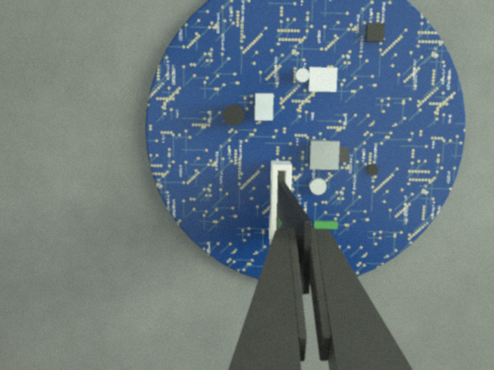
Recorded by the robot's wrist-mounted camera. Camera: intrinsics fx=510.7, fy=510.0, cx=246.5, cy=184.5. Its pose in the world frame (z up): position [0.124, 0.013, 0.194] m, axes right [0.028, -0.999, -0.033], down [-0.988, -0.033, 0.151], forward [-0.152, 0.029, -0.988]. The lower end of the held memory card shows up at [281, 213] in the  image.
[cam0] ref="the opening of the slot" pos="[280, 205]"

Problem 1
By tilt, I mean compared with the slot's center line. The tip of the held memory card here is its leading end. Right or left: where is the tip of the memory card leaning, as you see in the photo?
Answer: left

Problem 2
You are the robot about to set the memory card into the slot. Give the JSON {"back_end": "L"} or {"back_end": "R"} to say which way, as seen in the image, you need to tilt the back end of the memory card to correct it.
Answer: {"back_end": "L"}

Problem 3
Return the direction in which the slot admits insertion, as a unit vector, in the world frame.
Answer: [0.00, 0.00, -1.00]

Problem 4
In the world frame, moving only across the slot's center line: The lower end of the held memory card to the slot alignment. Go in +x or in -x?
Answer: +x

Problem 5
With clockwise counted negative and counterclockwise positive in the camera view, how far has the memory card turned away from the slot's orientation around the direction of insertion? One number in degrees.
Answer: +3.1°

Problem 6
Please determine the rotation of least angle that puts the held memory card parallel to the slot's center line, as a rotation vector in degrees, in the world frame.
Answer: [-12, 12, 0]

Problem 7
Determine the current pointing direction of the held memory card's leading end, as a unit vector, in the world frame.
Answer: [0.21, 0.21, -0.95]

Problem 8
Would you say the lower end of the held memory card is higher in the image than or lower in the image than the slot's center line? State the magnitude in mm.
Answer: lower, 2 mm

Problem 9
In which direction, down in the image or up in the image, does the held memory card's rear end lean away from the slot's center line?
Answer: down

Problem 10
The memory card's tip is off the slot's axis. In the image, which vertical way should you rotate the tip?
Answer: Down

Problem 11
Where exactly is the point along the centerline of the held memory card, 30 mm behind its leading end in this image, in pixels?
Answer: [305, 255]

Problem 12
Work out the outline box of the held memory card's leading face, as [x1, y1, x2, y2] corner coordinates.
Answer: [278, 180, 284, 244]

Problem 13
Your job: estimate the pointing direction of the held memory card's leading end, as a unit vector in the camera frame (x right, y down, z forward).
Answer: [-0.17, -0.36, 0.92]

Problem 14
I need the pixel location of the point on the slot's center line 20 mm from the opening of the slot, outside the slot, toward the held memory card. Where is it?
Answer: [282, 217]

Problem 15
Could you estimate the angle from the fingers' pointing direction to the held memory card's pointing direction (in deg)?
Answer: 21.4°

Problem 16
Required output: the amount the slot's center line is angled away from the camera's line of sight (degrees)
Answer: 11.2°

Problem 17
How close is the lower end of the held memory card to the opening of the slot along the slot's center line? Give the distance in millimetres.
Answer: Can't tell exactly from nearly end-on: about 0 to 10 mm. A side view would settle it.

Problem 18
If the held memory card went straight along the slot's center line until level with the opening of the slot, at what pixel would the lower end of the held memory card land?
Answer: [280, 211]

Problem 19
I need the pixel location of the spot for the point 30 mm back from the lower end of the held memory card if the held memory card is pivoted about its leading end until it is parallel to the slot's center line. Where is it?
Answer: [284, 235]
